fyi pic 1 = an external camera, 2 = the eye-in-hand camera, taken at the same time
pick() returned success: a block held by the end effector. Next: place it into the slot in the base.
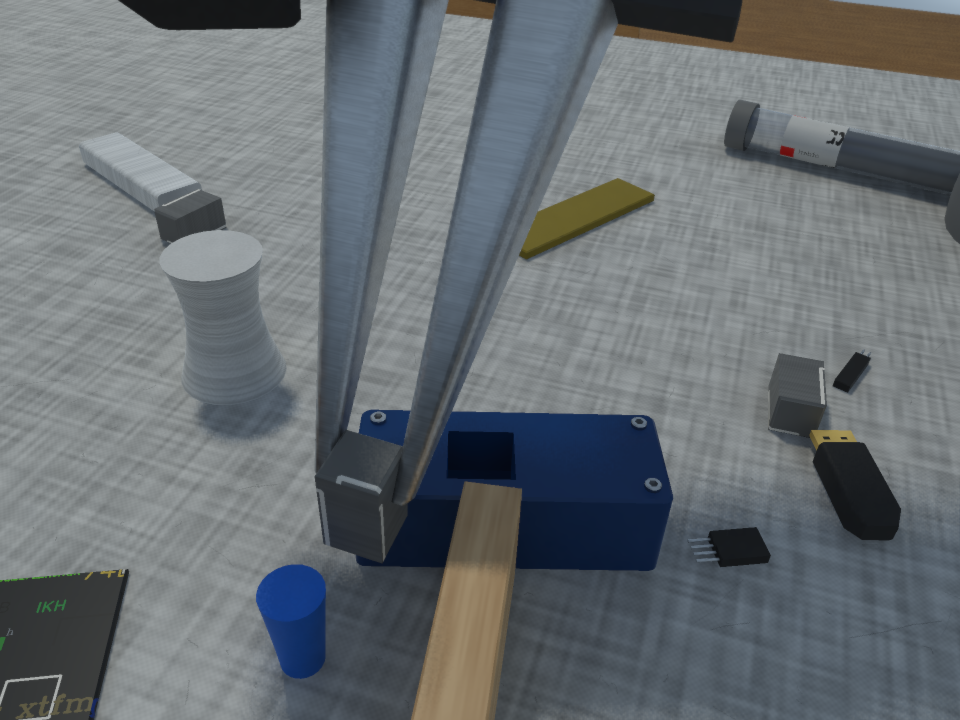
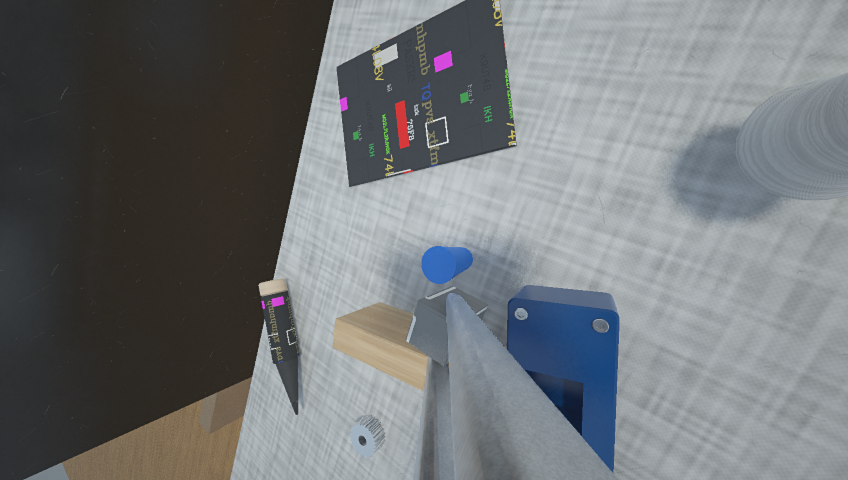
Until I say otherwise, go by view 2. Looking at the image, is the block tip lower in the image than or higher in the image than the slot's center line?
higher
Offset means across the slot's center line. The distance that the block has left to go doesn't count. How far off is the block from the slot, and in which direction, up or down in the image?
30.0 mm up
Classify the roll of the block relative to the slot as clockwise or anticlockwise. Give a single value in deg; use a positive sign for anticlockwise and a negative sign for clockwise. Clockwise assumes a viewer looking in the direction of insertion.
-19
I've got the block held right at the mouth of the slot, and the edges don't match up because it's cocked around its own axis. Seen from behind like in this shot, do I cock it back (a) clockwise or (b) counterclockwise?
b
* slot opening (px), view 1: (481, 454)
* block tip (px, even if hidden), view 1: (366, 531)
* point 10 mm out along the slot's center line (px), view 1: (482, 429)
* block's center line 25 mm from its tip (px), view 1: (361, 466)
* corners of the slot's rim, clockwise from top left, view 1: (448, 431), (513, 432), (516, 479), (446, 478)
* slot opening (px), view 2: (552, 402)
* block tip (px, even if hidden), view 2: (464, 312)
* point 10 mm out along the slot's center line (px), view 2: (548, 417)
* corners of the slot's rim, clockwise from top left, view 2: (524, 369), (583, 383), (581, 437), (523, 419)
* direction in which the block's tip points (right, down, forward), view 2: [0.54, -0.05, 0.84]
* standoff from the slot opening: 4.2 mm
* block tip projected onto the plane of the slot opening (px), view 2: (467, 309)
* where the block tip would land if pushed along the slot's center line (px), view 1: (367, 542)
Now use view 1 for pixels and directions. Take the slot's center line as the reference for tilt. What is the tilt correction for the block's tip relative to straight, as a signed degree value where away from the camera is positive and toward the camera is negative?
-4°
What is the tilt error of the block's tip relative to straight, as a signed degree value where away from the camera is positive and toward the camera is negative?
+4°
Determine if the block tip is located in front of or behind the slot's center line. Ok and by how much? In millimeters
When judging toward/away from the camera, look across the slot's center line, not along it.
in front, 31.3 mm
